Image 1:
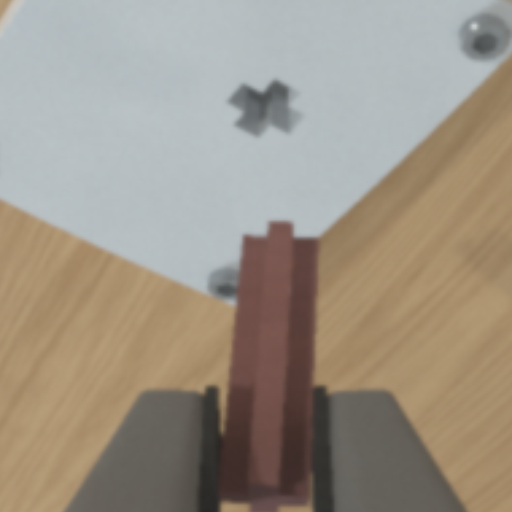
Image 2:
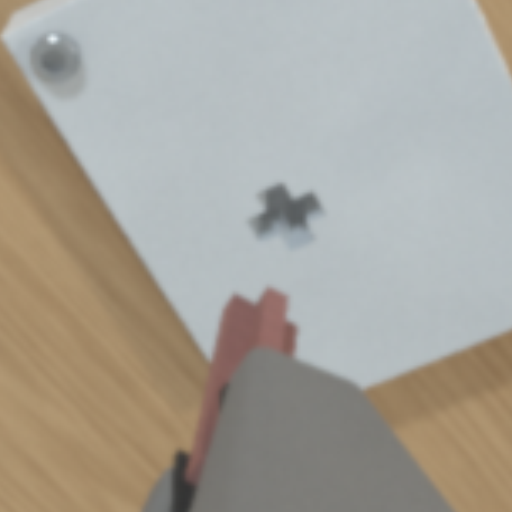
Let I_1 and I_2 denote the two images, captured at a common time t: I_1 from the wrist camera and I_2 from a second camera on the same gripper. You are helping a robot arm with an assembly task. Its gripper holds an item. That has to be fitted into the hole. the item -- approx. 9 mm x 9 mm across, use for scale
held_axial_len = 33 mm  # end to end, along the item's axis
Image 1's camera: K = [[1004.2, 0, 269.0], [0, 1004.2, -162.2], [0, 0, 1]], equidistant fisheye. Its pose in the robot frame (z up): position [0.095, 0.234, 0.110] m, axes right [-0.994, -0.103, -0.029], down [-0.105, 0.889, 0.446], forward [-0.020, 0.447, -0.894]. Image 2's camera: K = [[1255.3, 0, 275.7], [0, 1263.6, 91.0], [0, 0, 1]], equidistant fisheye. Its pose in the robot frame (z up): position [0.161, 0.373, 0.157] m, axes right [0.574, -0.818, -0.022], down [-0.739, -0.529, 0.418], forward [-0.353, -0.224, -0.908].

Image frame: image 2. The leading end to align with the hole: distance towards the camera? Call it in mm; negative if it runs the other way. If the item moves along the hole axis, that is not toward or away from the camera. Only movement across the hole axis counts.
+1

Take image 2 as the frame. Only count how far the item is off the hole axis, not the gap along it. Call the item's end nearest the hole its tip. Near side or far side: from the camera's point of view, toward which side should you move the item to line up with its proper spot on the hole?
Near side
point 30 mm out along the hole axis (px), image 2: (282, 348)
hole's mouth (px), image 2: (286, 217)
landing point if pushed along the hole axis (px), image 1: (284, 119)
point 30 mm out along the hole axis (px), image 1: (258, 284)

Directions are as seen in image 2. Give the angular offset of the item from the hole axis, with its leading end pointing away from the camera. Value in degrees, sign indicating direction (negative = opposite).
+4
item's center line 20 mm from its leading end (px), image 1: (271, 390)

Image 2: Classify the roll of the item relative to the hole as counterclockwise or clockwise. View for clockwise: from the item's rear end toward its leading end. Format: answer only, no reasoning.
counterclockwise

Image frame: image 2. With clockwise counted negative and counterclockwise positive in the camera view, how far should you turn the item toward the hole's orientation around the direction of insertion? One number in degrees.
-34°
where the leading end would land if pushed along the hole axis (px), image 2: (265, 224)

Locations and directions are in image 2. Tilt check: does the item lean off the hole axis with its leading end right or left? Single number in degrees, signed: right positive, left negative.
+3

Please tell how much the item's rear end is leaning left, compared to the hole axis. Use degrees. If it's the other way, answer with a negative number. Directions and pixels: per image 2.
+3
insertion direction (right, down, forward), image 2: [0.02, -0.42, 0.91]
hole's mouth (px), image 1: (266, 109)
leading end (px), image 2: (260, 318)
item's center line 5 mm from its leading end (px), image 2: (256, 340)
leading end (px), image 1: (280, 243)
